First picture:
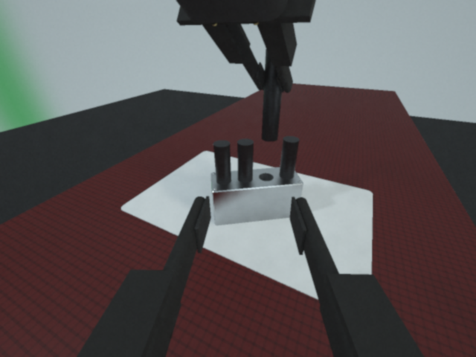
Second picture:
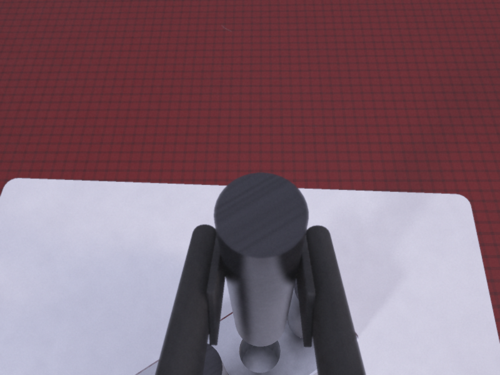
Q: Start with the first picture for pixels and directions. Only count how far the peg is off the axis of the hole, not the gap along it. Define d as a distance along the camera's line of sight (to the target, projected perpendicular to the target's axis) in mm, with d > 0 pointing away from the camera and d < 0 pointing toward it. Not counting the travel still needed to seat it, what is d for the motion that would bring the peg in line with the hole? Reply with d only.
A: -2

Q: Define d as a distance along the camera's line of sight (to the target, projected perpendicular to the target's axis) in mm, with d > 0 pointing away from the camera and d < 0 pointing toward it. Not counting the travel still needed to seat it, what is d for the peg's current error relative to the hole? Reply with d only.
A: 2

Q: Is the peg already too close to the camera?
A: No

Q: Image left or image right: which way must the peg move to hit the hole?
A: Image left

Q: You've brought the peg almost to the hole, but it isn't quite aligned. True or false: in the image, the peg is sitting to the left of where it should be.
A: False
